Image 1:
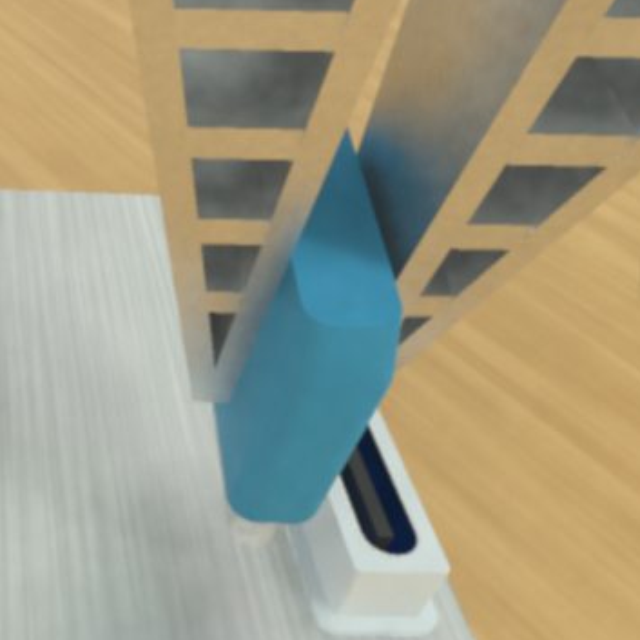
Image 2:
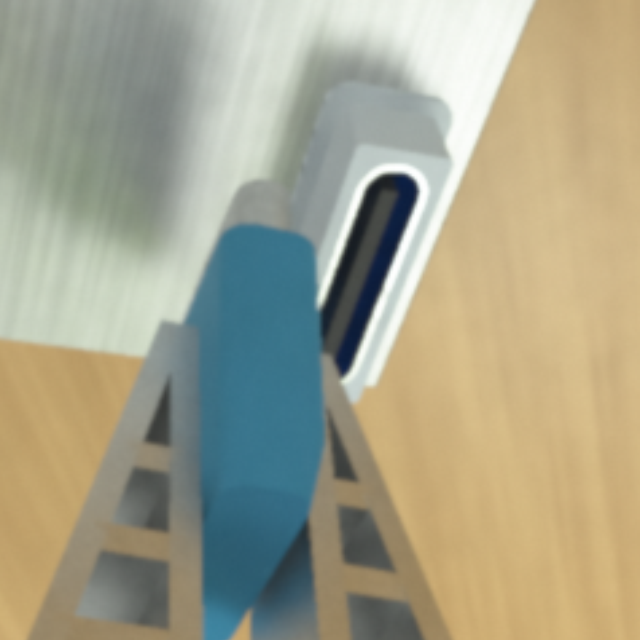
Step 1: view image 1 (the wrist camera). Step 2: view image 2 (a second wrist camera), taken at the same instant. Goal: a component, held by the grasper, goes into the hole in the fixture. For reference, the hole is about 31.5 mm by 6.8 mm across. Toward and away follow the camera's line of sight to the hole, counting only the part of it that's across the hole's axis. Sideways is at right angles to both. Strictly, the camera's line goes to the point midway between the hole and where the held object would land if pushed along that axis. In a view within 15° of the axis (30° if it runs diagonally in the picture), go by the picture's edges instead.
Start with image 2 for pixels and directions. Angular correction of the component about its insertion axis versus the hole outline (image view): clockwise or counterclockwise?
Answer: counterclockwise
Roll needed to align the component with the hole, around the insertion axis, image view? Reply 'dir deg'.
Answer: ccw 3
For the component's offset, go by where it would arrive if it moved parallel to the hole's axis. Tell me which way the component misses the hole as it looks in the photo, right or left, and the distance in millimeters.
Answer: Left, 14.3 millimeters
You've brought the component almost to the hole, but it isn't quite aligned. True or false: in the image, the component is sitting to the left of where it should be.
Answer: True
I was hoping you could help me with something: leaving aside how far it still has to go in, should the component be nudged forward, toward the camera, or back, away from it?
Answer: back
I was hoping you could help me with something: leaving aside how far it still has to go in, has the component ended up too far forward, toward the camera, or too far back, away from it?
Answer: forward
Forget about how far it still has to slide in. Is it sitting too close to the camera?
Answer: Yes
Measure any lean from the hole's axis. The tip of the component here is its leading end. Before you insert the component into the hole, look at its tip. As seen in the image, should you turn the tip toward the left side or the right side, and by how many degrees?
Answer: The left side, 8 degrees
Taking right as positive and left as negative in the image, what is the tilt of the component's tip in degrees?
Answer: 8°
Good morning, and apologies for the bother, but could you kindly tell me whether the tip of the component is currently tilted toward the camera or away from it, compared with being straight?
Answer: Toward
